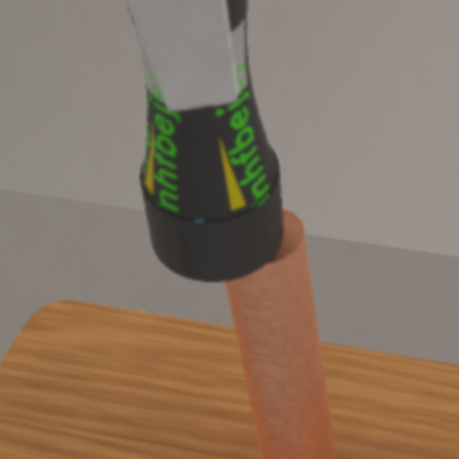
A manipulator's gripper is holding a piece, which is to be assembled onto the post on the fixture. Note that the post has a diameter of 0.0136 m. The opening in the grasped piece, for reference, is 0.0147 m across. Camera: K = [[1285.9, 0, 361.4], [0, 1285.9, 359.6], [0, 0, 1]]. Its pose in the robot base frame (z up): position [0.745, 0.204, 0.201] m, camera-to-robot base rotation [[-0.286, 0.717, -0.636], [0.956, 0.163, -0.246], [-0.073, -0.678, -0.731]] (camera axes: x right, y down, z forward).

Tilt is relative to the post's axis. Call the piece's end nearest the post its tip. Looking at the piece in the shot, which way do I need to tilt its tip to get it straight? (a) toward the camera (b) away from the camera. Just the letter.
a
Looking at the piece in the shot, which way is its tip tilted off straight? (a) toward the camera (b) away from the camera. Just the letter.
b
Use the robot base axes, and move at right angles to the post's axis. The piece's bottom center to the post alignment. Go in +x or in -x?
-x
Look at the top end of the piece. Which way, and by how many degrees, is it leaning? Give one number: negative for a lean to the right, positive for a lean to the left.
-3°
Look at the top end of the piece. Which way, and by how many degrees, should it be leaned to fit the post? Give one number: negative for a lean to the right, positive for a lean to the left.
+3°
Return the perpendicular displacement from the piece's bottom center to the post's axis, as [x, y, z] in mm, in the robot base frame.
[-2.7, 5.7, 0.0]
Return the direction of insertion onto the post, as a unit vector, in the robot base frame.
[0.00, 0.00, -1.00]
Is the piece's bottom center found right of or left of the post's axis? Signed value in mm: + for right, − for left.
-6
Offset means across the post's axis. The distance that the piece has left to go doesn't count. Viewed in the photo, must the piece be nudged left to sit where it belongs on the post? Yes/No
No
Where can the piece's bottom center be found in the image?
[217, 233]
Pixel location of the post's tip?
[260, 234]
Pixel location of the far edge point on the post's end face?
[254, 206]
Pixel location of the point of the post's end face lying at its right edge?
[303, 226]
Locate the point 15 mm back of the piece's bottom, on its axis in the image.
[208, 161]
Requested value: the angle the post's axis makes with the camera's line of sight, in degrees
49
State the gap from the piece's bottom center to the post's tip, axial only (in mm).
2
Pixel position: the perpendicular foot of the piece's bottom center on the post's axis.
[259, 227]
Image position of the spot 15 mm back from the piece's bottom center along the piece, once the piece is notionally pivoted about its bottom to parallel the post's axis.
[201, 155]
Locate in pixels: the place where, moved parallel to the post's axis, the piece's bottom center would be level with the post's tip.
[219, 241]
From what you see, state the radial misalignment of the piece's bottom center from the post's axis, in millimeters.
6
